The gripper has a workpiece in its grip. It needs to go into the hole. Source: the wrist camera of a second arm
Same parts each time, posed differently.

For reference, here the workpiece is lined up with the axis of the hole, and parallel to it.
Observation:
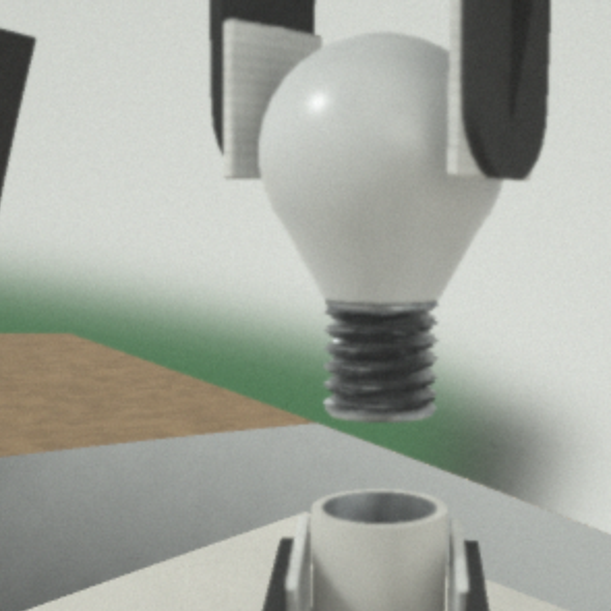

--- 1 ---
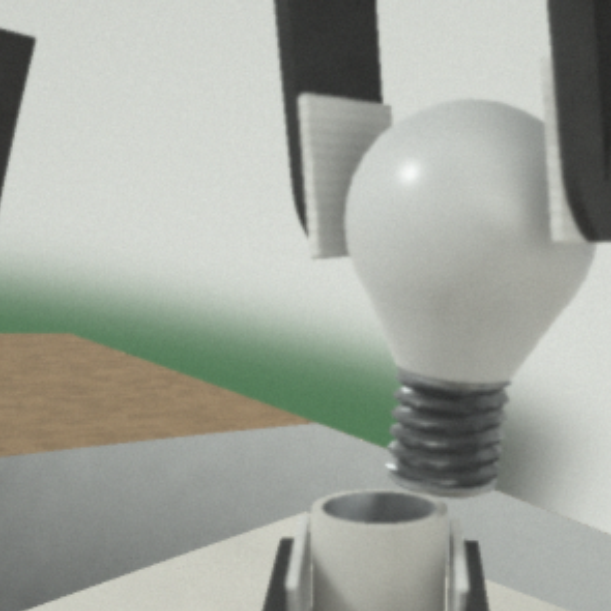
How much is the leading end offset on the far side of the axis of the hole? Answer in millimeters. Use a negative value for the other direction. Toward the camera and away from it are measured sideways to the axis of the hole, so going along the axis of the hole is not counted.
-2.4

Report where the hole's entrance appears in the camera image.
[379, 507]

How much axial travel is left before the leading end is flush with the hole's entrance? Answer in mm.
5.0 mm

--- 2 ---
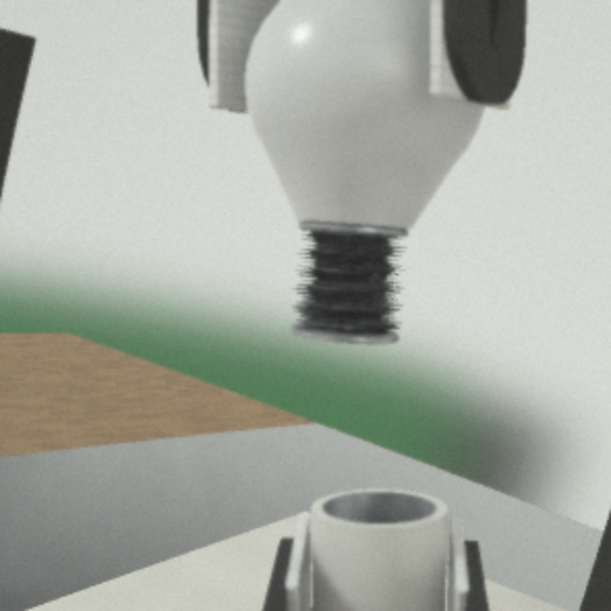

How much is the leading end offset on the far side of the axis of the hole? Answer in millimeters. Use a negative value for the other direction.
3.1

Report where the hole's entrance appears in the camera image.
[379, 507]

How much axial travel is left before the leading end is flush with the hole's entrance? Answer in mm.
25.3 mm
